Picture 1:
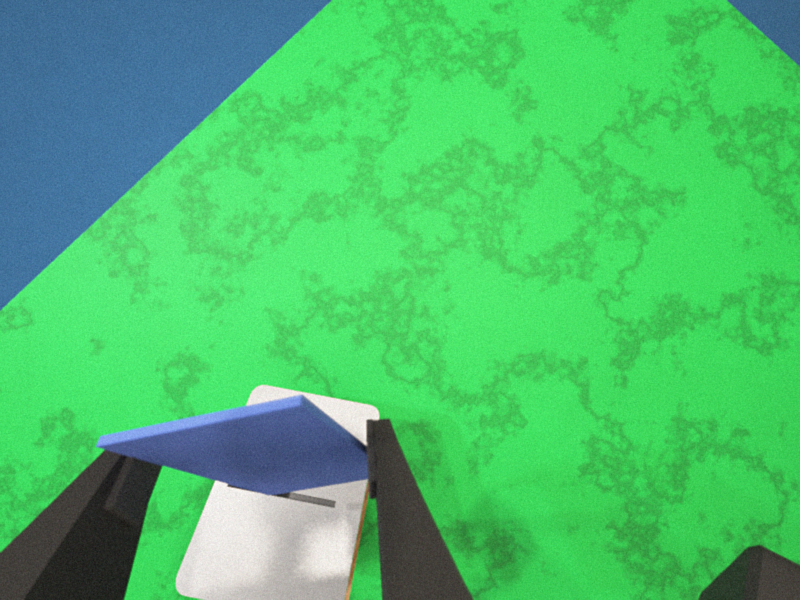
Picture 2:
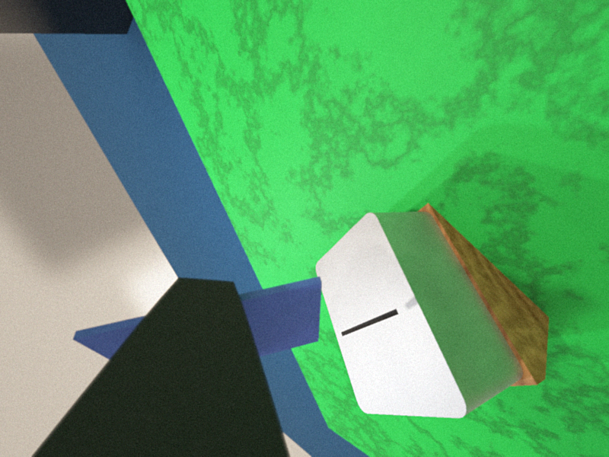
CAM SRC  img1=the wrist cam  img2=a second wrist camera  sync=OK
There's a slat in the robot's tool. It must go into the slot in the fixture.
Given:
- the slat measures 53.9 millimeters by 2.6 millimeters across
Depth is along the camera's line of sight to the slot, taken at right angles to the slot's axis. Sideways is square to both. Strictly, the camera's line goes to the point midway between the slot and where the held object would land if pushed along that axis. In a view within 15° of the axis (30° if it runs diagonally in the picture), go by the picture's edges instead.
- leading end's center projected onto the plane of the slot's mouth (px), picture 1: (337,488)
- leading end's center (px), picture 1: (330,482)
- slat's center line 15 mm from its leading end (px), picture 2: (283,323)
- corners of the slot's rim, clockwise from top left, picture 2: (340,332), (396,308), (399,314), (342,336)
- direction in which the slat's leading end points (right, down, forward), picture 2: [0.97, -0.19, 0.15]
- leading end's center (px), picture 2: (319,314)
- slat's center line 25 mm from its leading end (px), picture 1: (300,468)
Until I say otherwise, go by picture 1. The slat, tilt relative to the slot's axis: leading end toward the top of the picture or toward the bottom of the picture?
down
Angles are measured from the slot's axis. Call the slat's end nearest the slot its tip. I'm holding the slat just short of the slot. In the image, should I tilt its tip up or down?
Up
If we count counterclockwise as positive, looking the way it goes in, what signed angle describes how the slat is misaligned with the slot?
15°
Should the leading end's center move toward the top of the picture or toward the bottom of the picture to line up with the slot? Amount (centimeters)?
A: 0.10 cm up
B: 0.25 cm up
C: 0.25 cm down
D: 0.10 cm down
C
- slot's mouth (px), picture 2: (365,324)
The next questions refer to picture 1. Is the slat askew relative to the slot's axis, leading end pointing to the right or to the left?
right
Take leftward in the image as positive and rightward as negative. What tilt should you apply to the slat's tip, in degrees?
20°
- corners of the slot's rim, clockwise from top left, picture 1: (229,480), (336,501), (334,507), (226,486)
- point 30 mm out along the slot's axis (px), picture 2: (319,337)
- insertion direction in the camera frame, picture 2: [0.88, -0.04, 0.47]
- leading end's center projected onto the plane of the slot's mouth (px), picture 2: (390,297)
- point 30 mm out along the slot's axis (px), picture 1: (266,490)
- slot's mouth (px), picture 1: (281,493)
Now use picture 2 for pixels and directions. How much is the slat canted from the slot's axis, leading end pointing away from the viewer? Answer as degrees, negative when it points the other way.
-21
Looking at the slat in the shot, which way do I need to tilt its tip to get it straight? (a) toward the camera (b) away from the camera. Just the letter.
b
